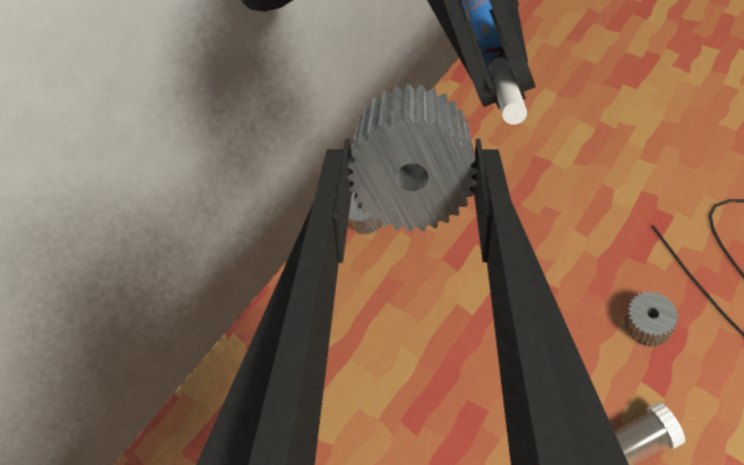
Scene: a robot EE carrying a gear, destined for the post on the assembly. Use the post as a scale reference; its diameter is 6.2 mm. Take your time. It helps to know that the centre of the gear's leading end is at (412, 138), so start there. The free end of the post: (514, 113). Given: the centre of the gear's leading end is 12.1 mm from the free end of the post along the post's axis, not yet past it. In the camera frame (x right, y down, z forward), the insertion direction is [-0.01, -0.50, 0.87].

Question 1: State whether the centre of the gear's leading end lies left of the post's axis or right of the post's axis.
Left
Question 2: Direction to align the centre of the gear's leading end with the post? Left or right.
Right
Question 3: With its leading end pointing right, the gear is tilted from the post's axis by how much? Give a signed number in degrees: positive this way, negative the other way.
-1
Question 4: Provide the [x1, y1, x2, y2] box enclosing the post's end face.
[502, 102, 526, 124]
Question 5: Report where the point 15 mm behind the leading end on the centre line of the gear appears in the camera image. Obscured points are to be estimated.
(412, 168)
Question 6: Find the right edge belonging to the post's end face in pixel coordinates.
(526, 111)
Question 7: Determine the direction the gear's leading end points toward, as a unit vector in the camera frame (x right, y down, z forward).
[-0.01, -0.44, 0.90]
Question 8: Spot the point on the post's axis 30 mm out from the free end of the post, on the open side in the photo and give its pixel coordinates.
(535, 176)
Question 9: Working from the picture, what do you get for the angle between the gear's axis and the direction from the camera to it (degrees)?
25°
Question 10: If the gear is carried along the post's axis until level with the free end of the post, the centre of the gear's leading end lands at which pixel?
(412, 115)
